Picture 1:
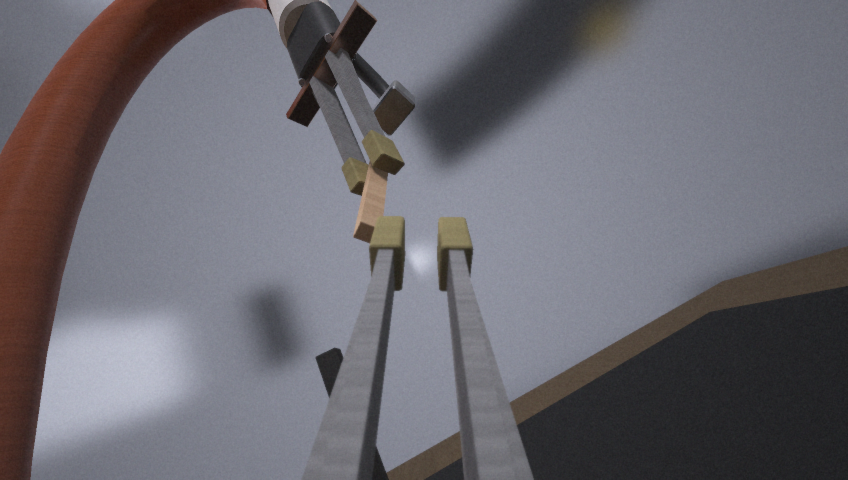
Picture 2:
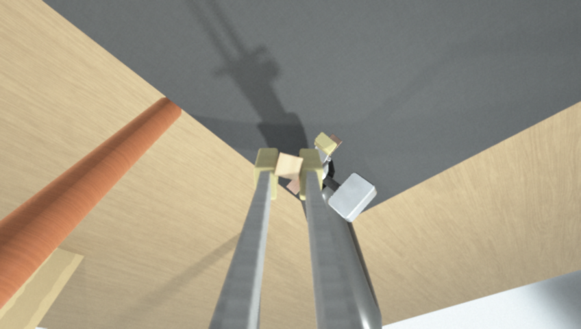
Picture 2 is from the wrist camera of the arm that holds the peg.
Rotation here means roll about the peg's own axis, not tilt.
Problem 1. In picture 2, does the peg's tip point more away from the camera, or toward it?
Away
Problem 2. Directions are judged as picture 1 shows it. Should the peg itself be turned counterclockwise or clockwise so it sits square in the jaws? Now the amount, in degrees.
13.6° clockwise
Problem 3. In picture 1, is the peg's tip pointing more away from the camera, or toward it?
Toward
